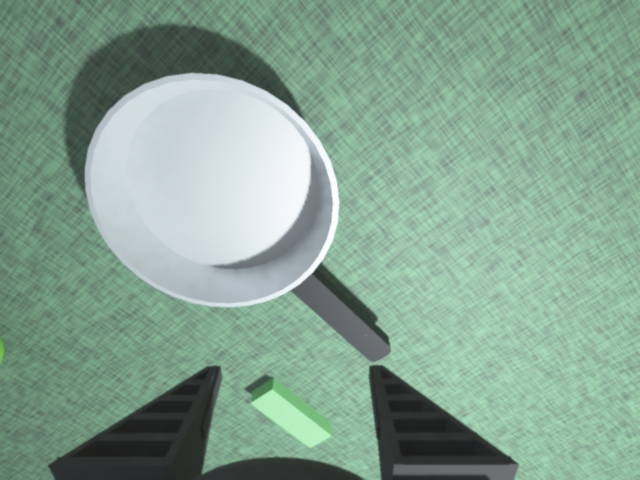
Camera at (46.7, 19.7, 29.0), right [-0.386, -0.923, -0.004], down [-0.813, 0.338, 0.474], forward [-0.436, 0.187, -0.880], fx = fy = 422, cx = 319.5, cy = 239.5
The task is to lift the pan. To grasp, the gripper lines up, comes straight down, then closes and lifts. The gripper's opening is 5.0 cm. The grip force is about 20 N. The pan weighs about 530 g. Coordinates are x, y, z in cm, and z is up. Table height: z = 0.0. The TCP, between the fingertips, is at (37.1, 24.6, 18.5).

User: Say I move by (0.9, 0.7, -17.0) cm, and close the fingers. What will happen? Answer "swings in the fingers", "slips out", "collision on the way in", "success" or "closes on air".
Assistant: collision on the way in

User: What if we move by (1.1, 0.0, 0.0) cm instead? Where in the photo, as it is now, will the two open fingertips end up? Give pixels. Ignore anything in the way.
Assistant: (205, 348) and (357, 347)

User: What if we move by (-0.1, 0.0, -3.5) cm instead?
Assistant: (240, 310) and (361, 309)

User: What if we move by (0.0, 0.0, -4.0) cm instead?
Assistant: (241, 301) and (359, 300)

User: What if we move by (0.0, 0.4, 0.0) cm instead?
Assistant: (211, 375) and (357, 374)

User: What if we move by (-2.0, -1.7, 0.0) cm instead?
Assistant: (290, 396) and (431, 395)

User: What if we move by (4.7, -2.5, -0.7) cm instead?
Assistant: (223, 224) and (393, 223)

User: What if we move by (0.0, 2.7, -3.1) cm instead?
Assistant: (179, 334) and (299, 333)
